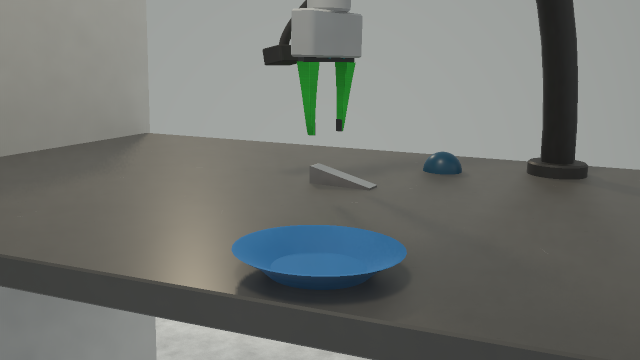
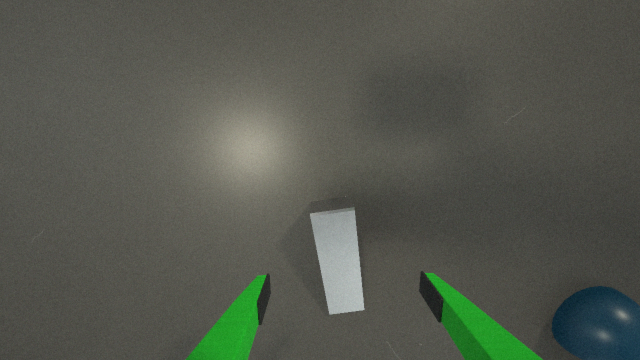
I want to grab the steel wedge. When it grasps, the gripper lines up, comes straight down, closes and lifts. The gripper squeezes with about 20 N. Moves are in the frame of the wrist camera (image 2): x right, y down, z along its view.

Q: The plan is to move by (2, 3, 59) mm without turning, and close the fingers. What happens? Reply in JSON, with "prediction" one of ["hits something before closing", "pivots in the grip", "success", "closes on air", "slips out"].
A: {"prediction": "success"}

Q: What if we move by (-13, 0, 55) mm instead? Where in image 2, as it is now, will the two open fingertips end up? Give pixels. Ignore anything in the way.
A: (267, 246) and (364, 245)

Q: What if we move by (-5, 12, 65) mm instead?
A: (282, 259) and (373, 258)
